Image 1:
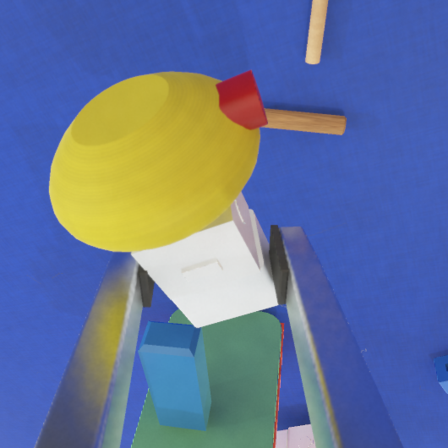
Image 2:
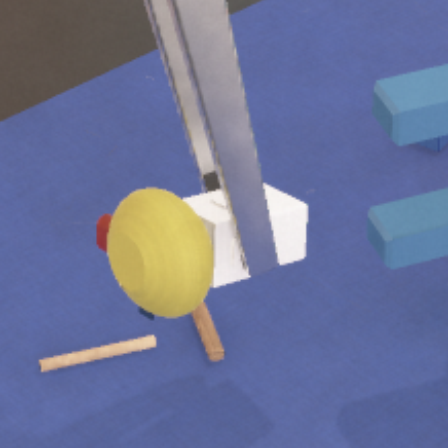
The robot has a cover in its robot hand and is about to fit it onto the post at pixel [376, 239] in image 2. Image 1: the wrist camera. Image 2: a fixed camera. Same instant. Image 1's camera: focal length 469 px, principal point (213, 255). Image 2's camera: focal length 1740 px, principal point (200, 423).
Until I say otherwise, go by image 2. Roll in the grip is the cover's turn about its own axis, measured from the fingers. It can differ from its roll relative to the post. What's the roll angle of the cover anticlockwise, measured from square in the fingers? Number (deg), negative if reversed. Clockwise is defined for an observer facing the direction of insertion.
4
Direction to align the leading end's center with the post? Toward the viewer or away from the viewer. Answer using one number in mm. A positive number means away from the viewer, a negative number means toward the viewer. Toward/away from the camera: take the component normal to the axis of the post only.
-19.4
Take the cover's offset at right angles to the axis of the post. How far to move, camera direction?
19.4 mm toward the camera.
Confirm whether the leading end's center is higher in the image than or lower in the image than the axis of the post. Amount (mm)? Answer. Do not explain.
15.5 mm higher
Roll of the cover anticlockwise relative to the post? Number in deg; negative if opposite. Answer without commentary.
13
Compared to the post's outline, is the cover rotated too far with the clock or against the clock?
against
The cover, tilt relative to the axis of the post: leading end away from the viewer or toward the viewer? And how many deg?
20 degrees away
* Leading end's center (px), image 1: (233, 287)
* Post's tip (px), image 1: (169, 335)
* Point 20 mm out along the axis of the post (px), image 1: (162, 298)
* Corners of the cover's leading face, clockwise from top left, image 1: (190, 272), (271, 246), (283, 304), (194, 329)
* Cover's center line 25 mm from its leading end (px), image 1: (204, 241)
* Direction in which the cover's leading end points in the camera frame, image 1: [0.36, 0.56, 0.74]
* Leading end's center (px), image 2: (282, 220)
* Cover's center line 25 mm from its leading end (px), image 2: (230, 234)
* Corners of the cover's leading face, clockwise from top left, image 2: (259, 181), (308, 204), (305, 259), (257, 235)
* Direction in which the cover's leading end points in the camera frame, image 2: [0.80, -0.27, 0.53]
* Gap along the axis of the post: 27.8 mm
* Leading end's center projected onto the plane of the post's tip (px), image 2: (349, 203)
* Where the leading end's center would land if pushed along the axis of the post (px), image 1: (236, 339)
